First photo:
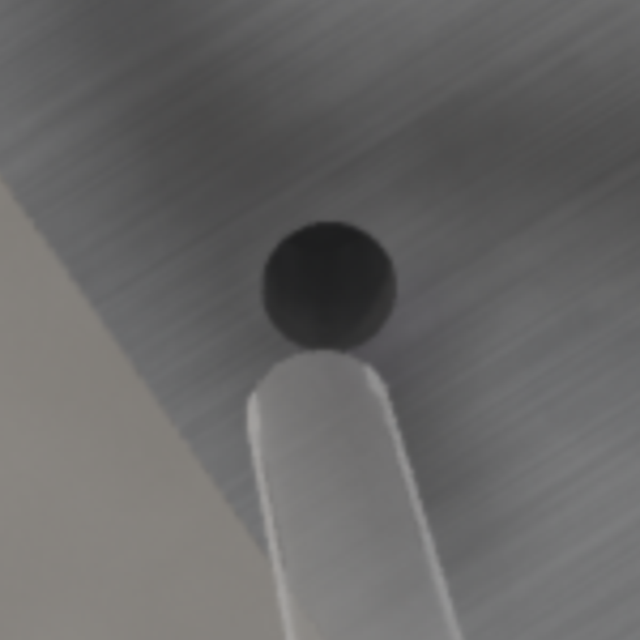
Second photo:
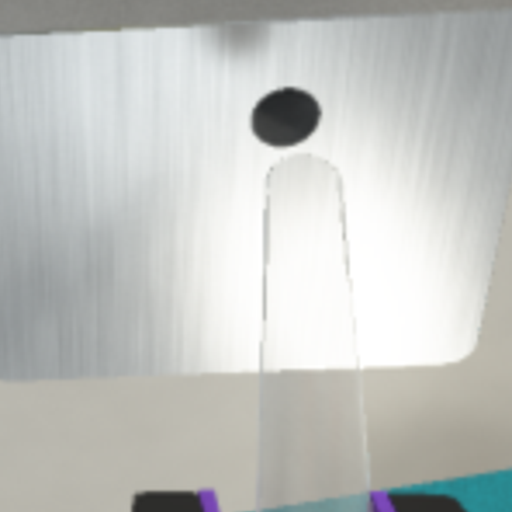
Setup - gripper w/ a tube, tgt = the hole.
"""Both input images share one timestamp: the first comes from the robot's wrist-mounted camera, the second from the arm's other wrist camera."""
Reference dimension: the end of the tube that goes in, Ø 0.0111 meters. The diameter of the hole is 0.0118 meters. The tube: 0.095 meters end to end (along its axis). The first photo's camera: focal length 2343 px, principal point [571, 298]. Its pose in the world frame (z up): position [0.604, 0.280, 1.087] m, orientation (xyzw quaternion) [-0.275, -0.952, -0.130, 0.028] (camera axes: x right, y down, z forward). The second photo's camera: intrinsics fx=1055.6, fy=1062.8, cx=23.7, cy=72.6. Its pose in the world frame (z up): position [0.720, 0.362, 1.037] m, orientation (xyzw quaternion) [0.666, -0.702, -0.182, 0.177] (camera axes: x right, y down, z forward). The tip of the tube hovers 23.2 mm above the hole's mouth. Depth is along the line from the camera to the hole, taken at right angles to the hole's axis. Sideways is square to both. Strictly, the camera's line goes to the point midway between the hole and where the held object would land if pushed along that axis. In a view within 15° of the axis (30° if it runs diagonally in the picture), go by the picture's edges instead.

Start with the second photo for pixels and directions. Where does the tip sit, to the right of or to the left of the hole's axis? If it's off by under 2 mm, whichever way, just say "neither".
neither
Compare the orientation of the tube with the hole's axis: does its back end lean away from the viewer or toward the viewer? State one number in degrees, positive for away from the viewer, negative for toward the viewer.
-6
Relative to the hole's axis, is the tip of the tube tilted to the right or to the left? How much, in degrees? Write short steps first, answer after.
Tip at [303, 182]
50 mm back along its center line: [311, 446]
If it were straight, that would be at [416, 461]
The difference has a component of 91.0 px to the left
At about 9.69 px/mm, that's 91.0 / 9.69 = 9.4 mm
Its back end leans asin(9.4 / 50) = 11° that way, so its tip points to the right
Final answer: 11 degrees right
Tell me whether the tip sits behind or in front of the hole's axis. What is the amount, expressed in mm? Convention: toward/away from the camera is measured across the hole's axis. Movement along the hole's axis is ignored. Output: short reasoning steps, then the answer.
The second photo: tip at [303, 182], hole at [285, 118]
The first photo: tip at [317, 408], hole at [329, 287]
Let g be the gap along the axis, d the offset away from the second photo's camera, and s the offset to the right in the second photo
s ≈ -1.2 mm
In the second photo it looks 9.6 mm out along the axis: 0.57 g + 0.82 d = 9.6
In the first photo it looks 9.3 mm out along the axis: 0.23 g - 0.74 d - 0.64 s = 9.3
Solving: g = 23.1 mm, d = -4.4 mm
Final answer: 4.4 mm in front
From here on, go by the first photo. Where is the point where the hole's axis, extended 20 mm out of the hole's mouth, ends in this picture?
[335, 345]
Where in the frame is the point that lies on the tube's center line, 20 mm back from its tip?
[348, 539]
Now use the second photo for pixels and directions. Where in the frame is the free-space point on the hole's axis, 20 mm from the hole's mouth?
[315, 188]
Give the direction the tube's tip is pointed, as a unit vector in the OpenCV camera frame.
[0.21, -0.46, 0.86]
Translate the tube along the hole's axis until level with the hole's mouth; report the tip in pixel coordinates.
[270, 100]
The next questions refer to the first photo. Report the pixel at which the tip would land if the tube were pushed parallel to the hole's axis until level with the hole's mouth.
[312, 335]
